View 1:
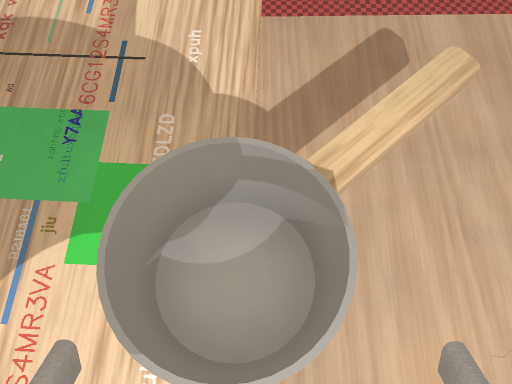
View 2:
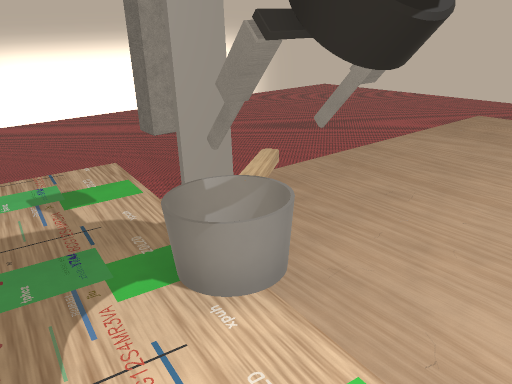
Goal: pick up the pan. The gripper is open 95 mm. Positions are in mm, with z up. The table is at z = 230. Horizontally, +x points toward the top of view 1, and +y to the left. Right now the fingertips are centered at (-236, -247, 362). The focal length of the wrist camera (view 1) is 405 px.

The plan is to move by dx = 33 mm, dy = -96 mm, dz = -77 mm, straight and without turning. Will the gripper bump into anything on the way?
Yes

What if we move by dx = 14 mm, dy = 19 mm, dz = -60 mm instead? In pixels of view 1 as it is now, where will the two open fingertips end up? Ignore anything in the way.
(99, 320) and (328, 321)

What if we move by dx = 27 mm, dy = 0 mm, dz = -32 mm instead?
(128, 275) and (389, 275)

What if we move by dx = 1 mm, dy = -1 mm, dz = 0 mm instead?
(85, 353) and (442, 354)

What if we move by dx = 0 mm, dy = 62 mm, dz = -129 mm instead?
(64, 356) and (233, 357)

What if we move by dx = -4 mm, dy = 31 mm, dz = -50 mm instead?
(51, 365) and (303, 367)

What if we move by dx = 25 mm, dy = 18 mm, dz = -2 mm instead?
(35, 263) and (359, 264)

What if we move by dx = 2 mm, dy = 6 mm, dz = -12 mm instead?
(79, 349) and (401, 350)
